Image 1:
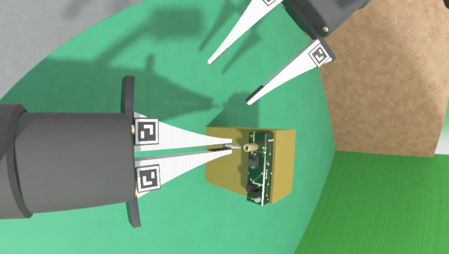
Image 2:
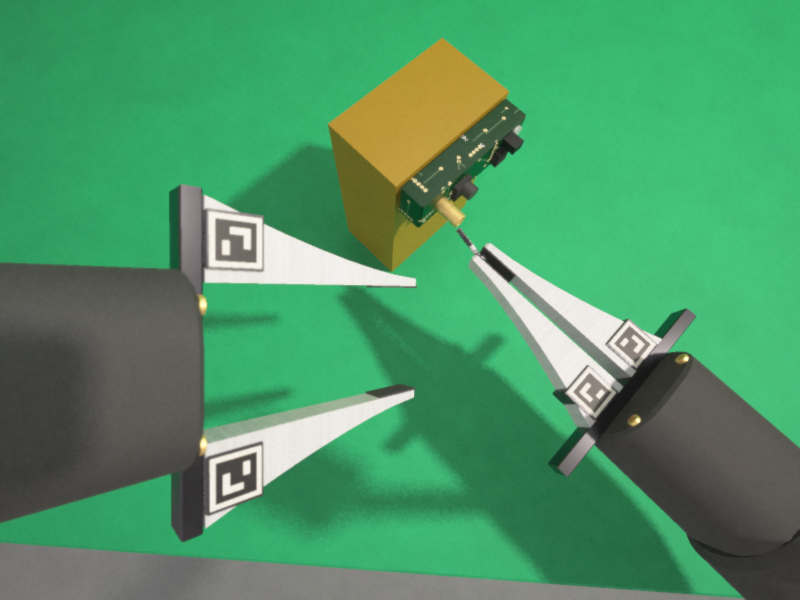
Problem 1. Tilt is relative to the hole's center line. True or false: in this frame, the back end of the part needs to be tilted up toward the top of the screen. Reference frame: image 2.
True

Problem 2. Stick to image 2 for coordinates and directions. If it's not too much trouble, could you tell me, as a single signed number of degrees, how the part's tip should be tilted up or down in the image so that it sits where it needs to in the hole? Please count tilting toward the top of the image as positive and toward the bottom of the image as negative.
-10°

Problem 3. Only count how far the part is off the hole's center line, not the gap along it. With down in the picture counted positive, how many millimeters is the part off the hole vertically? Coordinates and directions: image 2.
3.4 mm

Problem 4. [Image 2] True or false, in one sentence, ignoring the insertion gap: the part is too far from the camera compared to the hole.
True, it is too far from the camera.

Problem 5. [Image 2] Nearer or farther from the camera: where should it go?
nearer
